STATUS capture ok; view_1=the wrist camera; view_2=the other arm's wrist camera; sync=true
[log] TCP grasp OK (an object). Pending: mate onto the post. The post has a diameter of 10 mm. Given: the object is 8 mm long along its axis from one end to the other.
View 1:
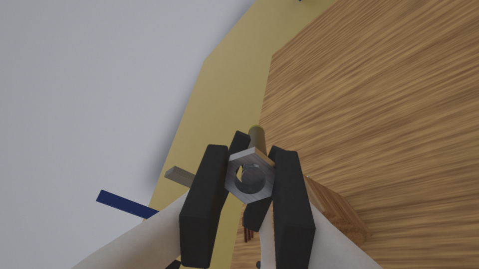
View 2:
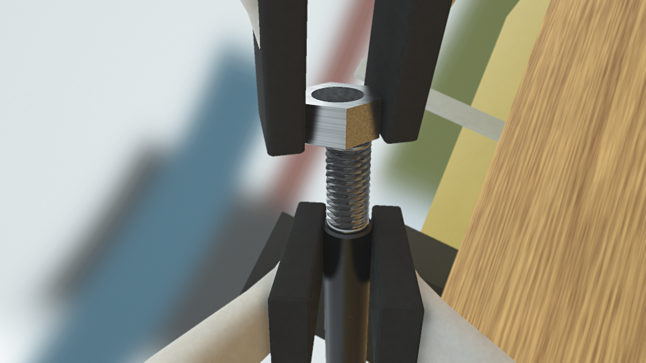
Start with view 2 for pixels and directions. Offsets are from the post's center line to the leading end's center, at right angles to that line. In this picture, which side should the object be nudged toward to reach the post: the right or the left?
It should be nudged toward the right.
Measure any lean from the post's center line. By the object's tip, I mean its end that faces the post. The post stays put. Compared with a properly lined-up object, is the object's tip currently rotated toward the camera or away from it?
The tip is rotated 2° away from the camera.
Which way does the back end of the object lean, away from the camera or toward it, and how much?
Toward the camera, 2 degrees.
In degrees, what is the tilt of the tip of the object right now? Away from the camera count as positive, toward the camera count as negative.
+2°
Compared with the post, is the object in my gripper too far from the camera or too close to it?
It's too far from the camera.
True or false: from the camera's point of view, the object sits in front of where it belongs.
False
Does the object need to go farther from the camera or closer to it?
Closer to the camera, by 3 mm.
